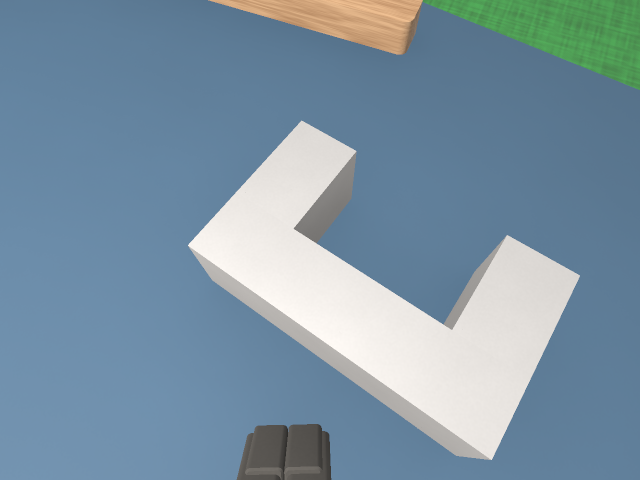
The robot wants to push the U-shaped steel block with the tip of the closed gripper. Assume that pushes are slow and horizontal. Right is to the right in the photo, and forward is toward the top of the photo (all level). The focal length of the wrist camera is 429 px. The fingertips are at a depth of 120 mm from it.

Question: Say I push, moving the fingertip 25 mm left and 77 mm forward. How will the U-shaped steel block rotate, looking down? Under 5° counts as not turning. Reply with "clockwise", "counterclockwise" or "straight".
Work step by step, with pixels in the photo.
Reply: The push goes from (289, 447) to (226, 206).
In the photo, it goes mostly up.
The center of mass is at (365, 291).
The push's line passes left of the center of mass.
Pushing up, left of the center of mass, turns it clockwise.
Answer: clockwise
